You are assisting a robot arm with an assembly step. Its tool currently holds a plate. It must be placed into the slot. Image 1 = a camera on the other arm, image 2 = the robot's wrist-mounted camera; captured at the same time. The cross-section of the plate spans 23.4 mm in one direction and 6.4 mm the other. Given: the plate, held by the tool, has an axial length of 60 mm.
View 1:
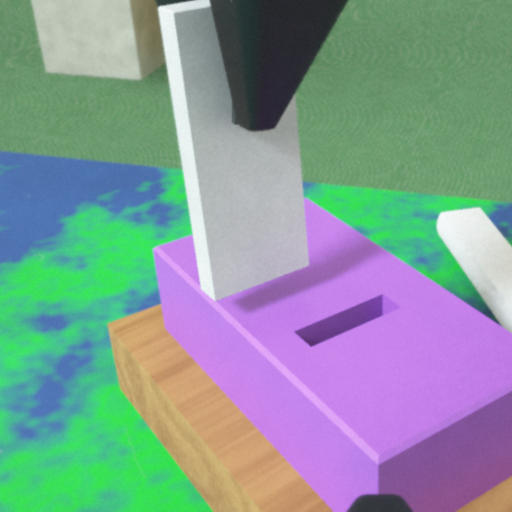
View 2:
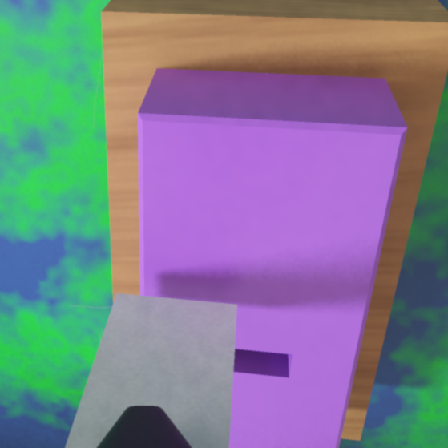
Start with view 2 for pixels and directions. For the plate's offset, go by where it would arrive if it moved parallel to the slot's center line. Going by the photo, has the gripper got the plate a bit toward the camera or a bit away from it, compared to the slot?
A bit toward the camera, 17 mm.
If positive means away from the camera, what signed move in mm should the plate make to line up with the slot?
+17 mm
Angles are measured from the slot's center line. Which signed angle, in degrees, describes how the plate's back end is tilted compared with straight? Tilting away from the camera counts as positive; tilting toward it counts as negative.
-3°
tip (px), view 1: (256, 277)
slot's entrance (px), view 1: (348, 319)
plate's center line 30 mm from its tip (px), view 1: (241, 149)
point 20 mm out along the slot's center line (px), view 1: (346, 238)
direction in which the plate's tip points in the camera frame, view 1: [0.03, 0.89, 0.46]
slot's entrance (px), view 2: (234, 360)
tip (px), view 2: (176, 311)
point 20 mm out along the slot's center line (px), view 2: (230, 435)
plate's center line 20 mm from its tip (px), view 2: (162, 382)
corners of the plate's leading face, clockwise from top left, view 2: (116, 292), (237, 303), (235, 330), (117, 318)
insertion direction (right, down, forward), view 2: [0.16, -0.51, 0.85]
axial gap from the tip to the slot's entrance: 6 mm
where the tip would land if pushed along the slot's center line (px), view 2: (179, 291)
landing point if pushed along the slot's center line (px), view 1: (258, 302)
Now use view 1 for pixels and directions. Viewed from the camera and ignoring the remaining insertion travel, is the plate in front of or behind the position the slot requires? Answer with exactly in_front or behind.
behind
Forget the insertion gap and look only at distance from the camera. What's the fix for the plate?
Move it toward the camera.
